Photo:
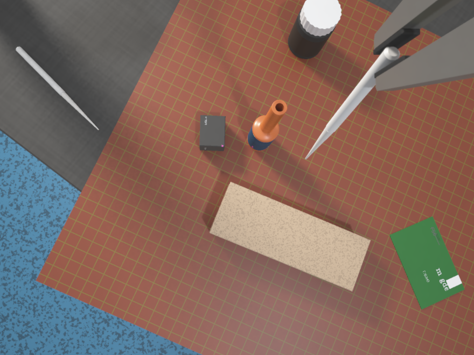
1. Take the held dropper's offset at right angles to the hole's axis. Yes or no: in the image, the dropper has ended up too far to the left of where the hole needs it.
No

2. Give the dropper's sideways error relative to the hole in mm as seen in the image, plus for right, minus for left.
+17 mm

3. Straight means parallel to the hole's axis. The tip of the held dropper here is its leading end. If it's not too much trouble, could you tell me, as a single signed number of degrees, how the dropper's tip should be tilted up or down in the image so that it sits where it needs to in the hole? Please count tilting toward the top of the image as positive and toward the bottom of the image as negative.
+8.7°

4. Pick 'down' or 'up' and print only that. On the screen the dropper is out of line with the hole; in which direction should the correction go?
up

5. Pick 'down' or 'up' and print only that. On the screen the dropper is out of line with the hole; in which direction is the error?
down

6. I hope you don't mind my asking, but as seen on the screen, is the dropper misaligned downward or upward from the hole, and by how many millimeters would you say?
Downward, 41 mm

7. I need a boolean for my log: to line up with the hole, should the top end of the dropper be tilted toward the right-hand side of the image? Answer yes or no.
yes

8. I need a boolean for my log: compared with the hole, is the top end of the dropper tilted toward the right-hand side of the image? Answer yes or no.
no
